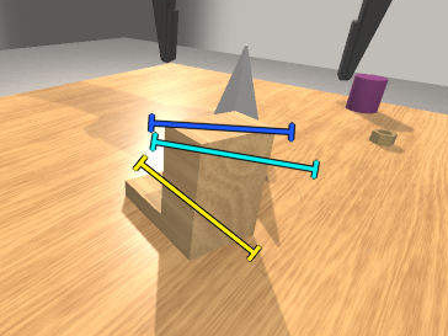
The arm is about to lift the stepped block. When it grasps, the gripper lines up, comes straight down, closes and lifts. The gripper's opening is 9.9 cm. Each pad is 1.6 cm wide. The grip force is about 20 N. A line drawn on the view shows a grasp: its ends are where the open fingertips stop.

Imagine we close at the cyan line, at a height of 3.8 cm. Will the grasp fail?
Yes
